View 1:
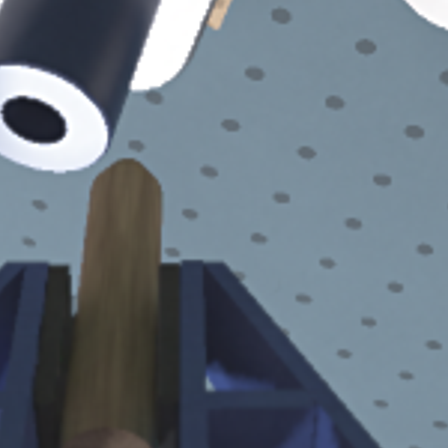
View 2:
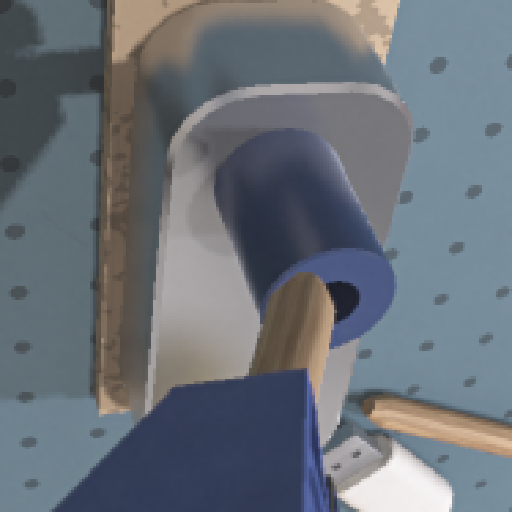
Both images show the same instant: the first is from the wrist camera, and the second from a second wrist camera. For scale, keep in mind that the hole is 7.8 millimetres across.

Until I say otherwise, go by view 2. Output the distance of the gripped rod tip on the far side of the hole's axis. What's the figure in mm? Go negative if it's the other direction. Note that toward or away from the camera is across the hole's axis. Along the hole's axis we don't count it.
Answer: -14
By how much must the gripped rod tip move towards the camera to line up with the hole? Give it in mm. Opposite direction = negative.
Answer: -14
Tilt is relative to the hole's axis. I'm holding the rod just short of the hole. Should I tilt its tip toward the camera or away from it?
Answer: Toward the camera.
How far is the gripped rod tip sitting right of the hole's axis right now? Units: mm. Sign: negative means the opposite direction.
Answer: -2
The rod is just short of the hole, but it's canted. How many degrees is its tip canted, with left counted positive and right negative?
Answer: -20°
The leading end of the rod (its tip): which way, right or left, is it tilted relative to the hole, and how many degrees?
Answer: Right, 20°
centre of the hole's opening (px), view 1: [34, 120]
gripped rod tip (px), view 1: [127, 175]
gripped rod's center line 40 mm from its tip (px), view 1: [110, 423]
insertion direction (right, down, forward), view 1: [0.25, -0.79, 0.56]
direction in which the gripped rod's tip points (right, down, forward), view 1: [0.02, -0.52, 0.85]
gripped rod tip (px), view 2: [306, 287]
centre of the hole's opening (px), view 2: [329, 304]
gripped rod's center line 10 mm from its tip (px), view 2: [293, 342]
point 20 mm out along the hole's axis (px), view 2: [383, 427]
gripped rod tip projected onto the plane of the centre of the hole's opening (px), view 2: [285, 237]
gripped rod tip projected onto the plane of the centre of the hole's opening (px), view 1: [147, 117]
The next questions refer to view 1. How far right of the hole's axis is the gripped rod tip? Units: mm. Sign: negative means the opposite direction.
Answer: 11
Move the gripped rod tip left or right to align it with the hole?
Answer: left
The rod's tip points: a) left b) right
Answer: a
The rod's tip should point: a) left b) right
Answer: b
